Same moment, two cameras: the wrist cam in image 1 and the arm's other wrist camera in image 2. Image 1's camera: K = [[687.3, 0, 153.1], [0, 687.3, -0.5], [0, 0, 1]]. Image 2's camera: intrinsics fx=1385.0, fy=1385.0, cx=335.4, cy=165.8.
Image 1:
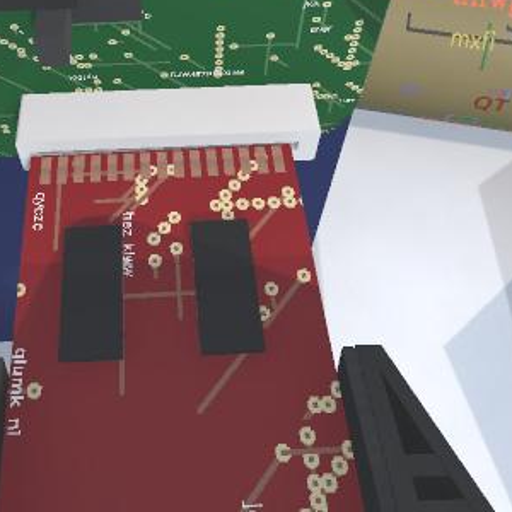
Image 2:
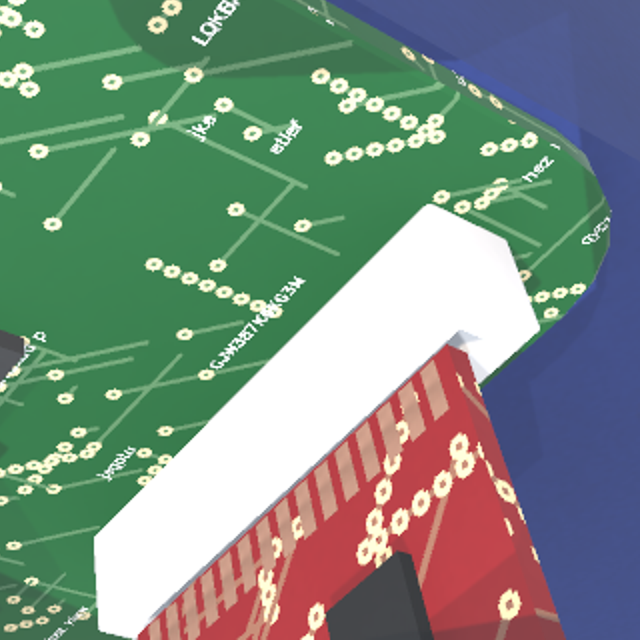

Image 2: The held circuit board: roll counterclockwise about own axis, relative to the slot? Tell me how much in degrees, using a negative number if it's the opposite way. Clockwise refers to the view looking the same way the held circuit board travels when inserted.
-0.4

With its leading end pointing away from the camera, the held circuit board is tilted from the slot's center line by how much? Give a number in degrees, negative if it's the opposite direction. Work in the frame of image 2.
0.7

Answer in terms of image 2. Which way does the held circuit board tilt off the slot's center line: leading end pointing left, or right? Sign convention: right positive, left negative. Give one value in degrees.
-0.7

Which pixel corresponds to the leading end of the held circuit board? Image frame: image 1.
(160, 152)

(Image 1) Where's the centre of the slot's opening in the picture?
(168, 151)

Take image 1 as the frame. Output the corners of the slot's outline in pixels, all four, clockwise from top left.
(37, 151), (298, 142), (296, 150), (40, 160)

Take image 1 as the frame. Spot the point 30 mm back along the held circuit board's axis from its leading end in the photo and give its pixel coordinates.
(175, 434)

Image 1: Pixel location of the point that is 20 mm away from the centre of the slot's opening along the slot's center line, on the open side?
(174, 319)

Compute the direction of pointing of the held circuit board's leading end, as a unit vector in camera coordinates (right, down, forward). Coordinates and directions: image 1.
[-0.04, -0.72, 0.69]

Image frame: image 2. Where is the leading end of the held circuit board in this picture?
(289, 501)

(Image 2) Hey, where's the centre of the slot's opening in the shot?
(302, 489)

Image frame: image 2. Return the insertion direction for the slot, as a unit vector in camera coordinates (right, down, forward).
[-0.18, -0.66, 0.73]

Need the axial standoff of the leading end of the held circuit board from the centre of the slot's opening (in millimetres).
0 mm

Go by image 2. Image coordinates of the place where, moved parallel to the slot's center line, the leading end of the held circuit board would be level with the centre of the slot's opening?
(288, 496)

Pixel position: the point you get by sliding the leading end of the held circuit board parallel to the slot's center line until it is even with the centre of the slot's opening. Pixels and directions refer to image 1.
(160, 149)
